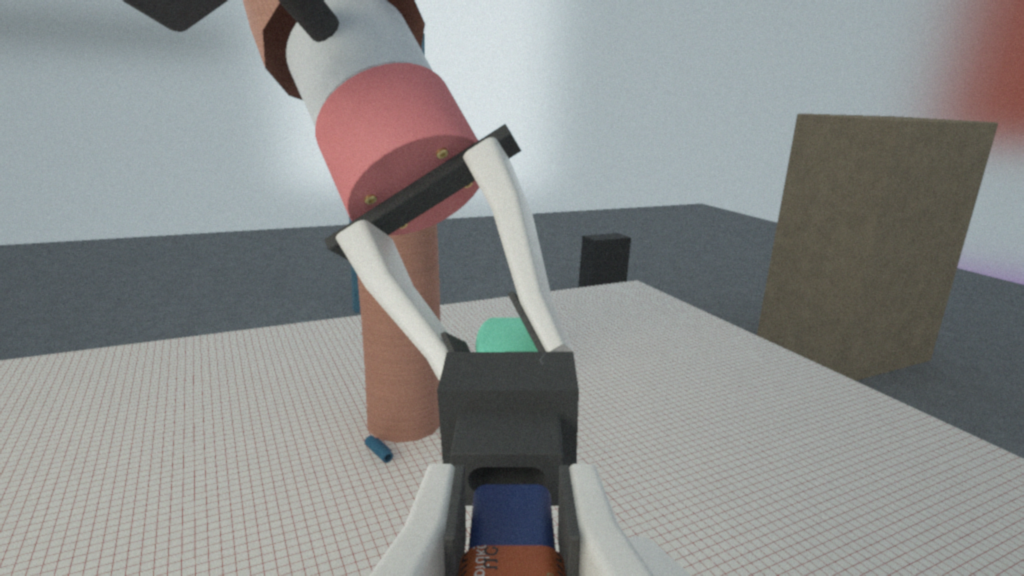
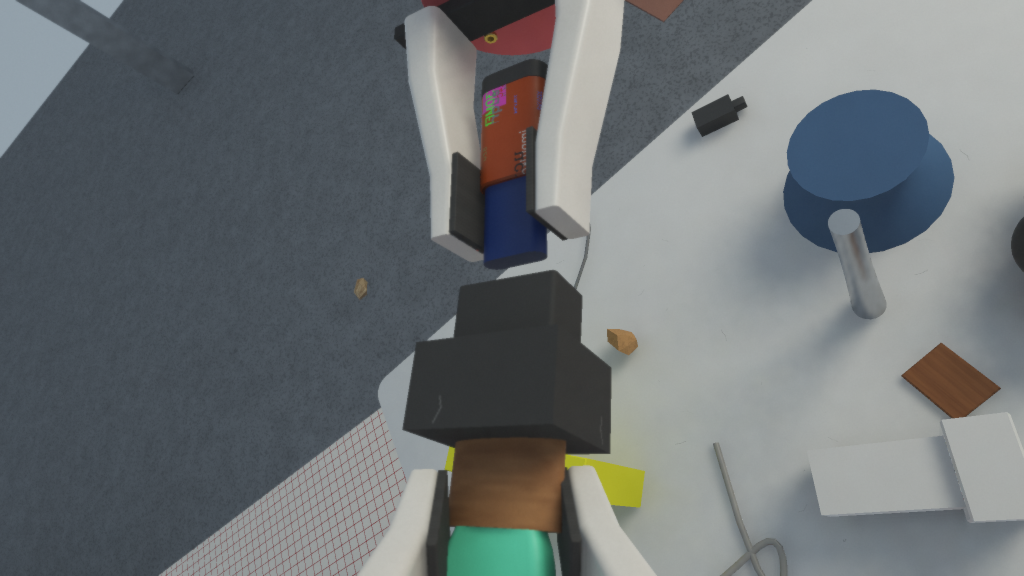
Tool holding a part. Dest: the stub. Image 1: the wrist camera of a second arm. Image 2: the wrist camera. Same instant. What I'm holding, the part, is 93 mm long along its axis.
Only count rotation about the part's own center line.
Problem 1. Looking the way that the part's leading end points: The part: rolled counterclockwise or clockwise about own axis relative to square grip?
Counterclockwise
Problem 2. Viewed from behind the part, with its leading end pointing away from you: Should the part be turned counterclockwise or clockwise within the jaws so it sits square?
Clockwise
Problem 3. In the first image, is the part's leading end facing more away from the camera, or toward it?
Toward
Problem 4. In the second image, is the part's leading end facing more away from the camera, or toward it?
Away
